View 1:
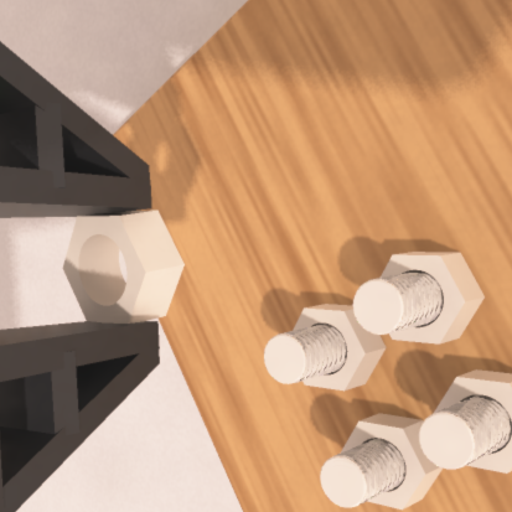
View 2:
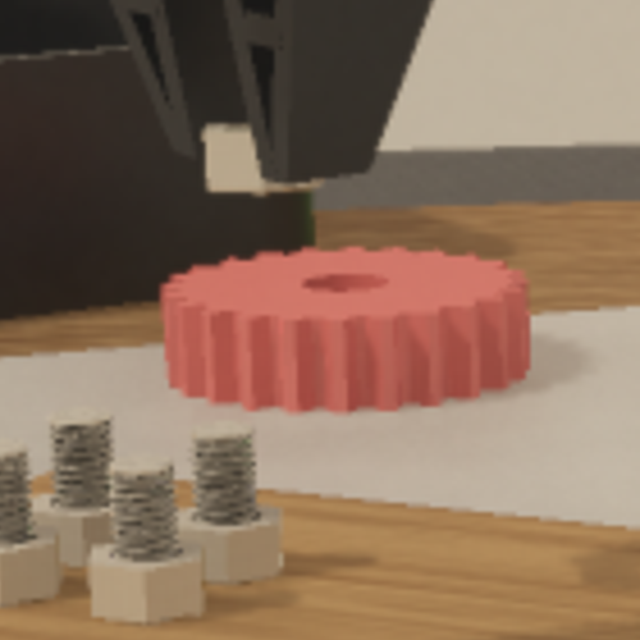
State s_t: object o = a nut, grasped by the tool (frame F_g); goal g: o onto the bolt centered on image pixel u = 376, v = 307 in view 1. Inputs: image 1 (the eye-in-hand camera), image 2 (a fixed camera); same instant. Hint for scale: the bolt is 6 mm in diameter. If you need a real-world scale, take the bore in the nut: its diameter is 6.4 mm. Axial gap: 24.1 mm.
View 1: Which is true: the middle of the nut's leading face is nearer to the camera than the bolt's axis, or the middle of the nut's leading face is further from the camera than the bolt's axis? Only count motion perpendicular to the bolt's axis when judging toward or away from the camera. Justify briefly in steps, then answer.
View 1: leading end at [142, 262], bolt at [376, 307]
View 2: leading end at [265, 186], bolt at [140, 462]
Let g be the gap along the axis, d the offset away from view 1's camera, and s the offset downward in view 1
s ≈ -8.0 mm
In view 1 it looks 19.3 mm out along the axis: 0.51 g + 0.86 d + 0.07 s = 19.3
In view 2 it looks 23.2 mm out along the axis: 0.97 g + 0.14 d + 0.19 s = 23.2
Solving: g = 24.2 mm, d = 8.7 mm
Final answer: further
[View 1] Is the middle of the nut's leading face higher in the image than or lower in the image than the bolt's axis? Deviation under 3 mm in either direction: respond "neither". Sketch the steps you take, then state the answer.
Leading end at [142, 262], bolt at [376, 307]
Gap along the axis ≈ 24.1 mm
Pushed straight on, it lands at [293, 245]
Its miss has a component of 74.1 px toward the top of the picture
Scale that way ≈ 9.29 px/mm
Offset = 74.1 / 9.29 = 8.0 mm
Final answer: higher
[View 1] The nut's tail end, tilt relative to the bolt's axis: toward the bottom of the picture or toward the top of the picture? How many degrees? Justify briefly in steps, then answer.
Leading end at [142, 262]
10 mm back along its center line: [59, 278]
If it were straight, that would be at [60, 271]
The difference has a component of 6.5 px toward the bottom of the picture
At about 11.73 px/mm, that's 6.5 / 11.73 = 0.6 mm
Its tail end leans asin(0.6 / 10) = 3° that way, so its leading end points toward the top of the picture
Final answer: down, 3°
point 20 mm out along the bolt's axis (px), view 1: [260, 332]
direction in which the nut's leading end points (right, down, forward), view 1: [0.74, -0.18, 0.65]
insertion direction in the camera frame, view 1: [0.73, -0.12, 0.67]
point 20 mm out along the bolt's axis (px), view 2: [126, 236]
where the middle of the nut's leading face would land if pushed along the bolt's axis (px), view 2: [278, 458]
